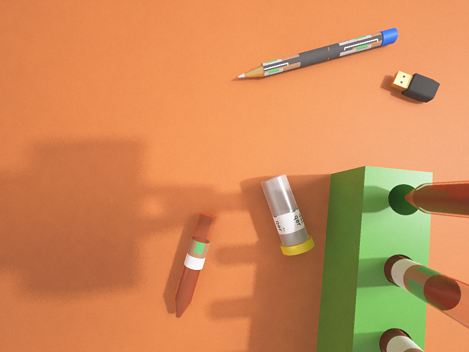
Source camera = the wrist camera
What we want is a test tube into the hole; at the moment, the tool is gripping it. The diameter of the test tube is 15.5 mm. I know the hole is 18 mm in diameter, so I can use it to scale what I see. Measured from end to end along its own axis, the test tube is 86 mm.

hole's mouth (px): (404, 199)
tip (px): (408, 197)
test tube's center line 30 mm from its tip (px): (461, 199)
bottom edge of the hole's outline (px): (404, 215)
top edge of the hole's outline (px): (404, 184)
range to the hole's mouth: 15.7 cm
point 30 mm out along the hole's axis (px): (454, 201)
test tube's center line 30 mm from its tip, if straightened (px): (461, 199)
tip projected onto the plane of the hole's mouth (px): (404, 197)
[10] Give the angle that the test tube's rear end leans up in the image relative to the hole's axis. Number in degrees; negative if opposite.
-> 0
